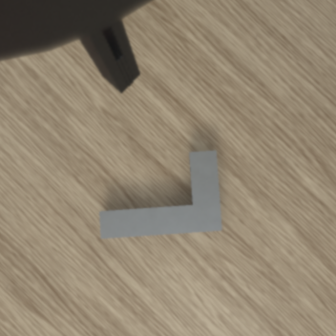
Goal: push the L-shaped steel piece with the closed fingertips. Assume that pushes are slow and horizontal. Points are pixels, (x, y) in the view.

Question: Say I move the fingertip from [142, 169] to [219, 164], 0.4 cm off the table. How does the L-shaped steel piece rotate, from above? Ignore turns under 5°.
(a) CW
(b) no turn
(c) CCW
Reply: a
